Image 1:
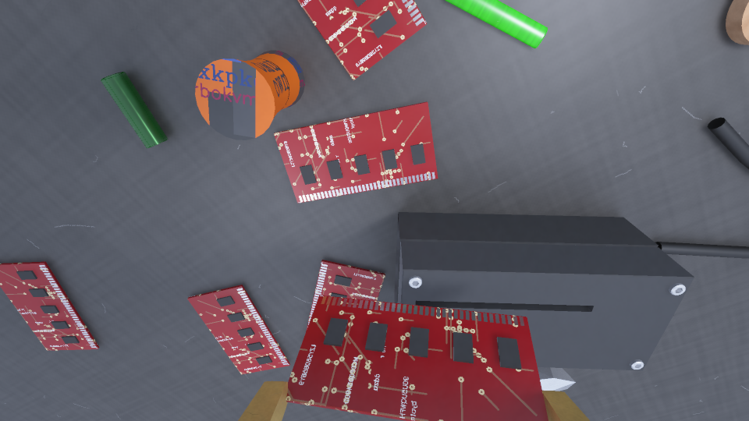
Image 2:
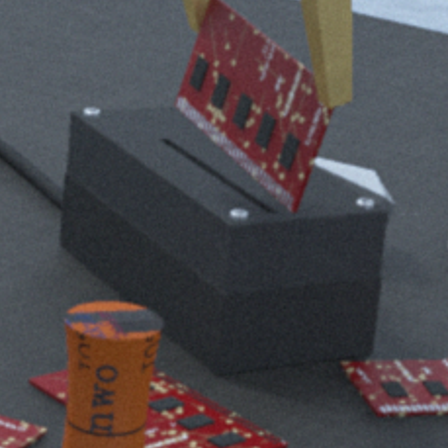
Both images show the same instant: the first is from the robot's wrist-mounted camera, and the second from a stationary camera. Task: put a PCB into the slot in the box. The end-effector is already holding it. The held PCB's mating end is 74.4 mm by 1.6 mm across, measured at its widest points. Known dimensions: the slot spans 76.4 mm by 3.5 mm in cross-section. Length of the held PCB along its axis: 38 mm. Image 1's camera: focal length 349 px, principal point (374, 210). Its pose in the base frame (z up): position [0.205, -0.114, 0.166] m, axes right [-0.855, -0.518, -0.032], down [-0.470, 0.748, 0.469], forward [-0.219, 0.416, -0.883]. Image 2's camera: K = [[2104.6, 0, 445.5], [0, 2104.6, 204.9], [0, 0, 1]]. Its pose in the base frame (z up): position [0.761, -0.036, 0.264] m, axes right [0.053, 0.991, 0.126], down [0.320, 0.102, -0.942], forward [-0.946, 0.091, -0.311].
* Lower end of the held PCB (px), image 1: (418, 306)
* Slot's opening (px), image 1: (503, 306)
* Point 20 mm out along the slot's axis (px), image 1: (519, 343)
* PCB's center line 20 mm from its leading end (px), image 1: (414, 358)
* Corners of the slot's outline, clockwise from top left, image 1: (415, 300), (594, 305), (591, 311), (415, 306)
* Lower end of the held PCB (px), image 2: (233, 157)
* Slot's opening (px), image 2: (216, 174)
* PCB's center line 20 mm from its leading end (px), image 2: (253, 97)
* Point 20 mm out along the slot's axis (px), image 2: (221, 115)
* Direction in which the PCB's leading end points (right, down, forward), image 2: [-0.34, 0.89, 0.31]
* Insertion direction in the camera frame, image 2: [-0.13, 0.94, 0.31]
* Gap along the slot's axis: 20.0 mm
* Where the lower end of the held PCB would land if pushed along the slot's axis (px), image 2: (226, 219)
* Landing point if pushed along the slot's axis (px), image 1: (414, 272)
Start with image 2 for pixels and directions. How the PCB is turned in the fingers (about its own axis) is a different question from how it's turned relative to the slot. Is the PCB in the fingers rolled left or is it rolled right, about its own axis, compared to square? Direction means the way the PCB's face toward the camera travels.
Right
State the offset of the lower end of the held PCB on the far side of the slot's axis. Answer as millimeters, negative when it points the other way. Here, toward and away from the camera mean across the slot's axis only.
-43.1
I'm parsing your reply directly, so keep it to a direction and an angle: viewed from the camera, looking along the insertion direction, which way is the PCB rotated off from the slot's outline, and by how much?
counterclockwise 2°
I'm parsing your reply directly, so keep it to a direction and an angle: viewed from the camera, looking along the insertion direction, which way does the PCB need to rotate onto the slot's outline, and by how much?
clockwise 2°
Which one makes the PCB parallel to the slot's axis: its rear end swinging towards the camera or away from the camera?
Away
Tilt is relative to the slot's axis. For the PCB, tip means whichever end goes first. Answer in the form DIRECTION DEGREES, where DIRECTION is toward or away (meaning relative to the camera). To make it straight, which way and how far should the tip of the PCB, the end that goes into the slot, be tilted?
toward 2
